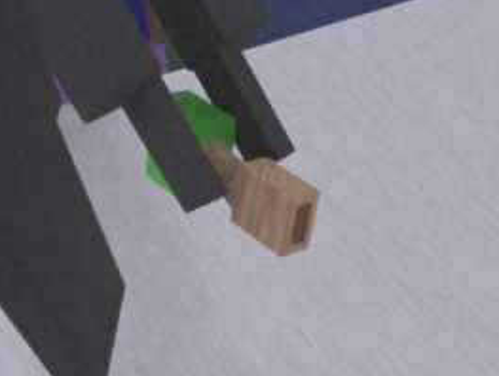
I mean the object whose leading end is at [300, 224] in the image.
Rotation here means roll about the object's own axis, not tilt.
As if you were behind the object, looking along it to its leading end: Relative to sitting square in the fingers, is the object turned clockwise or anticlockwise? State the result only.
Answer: Anticlockwise
